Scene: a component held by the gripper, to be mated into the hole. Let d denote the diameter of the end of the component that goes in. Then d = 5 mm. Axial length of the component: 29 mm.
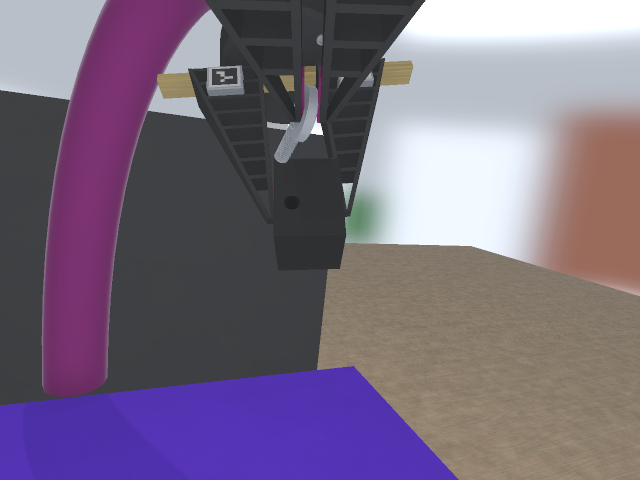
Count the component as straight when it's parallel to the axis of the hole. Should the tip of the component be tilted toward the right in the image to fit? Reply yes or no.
yes

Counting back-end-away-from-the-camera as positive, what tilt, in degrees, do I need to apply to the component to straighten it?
2.6 degrees

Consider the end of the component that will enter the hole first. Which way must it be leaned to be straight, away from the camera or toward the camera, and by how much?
Toward the camera, 2.6°

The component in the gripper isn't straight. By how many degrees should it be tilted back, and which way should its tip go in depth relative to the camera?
2.6°, tip toward the camera

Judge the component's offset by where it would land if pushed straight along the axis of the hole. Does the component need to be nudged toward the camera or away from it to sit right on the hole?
Toward it

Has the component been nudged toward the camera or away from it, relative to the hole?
Away from it

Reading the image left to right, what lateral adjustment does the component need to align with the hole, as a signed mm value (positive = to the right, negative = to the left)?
+2.7 mm

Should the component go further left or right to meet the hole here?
right

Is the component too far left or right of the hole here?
left
